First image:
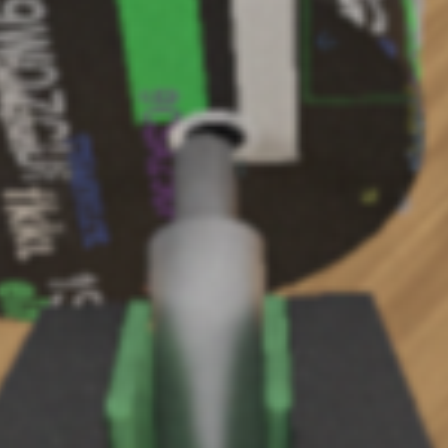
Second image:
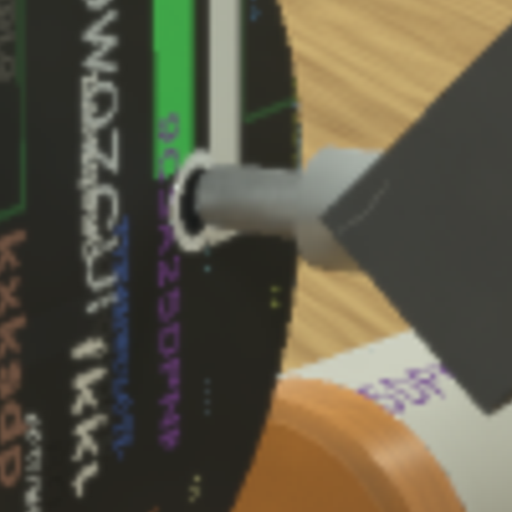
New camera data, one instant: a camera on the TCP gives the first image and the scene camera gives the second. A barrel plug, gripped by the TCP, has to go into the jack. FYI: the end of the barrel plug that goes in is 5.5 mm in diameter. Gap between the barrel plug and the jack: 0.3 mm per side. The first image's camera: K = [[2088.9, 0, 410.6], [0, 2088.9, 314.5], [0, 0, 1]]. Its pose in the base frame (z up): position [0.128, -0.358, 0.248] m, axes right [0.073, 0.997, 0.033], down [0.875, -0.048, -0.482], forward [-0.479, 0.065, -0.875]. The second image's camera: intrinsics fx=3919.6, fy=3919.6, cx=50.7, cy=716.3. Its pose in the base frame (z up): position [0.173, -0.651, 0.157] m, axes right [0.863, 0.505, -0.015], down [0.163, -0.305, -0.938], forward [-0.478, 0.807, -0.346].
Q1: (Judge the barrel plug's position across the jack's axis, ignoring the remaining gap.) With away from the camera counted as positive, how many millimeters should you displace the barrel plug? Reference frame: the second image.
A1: 1 mm

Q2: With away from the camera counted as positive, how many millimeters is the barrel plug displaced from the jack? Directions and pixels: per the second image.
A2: -1 mm
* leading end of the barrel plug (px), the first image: (203, 146)
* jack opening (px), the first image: (214, 137)
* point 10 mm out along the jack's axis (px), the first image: (217, 228)
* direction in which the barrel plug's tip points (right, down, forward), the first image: [-0.07, -0.87, 0.48]
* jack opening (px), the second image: (196, 201)
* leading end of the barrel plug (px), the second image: (205, 194)
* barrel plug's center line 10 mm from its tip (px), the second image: (311, 206)
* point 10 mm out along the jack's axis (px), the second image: (301, 213)
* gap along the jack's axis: 1 mm
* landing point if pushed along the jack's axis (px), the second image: (190, 193)
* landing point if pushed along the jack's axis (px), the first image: (203, 132)

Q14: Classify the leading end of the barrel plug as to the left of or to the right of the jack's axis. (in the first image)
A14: left
